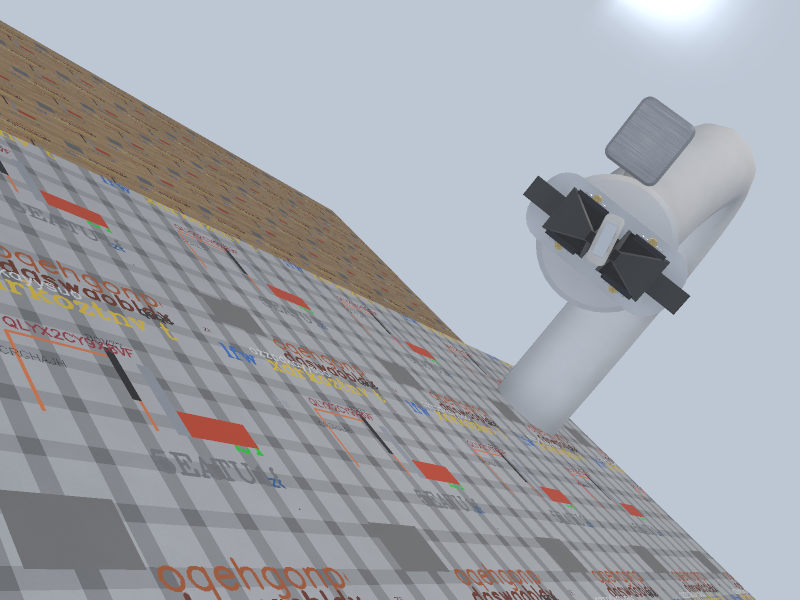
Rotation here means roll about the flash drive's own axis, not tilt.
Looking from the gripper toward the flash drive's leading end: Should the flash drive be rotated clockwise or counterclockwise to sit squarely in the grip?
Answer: Counterclockwise

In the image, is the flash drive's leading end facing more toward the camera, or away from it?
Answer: Toward

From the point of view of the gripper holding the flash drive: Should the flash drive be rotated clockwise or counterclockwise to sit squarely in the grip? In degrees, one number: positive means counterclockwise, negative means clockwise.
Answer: 14
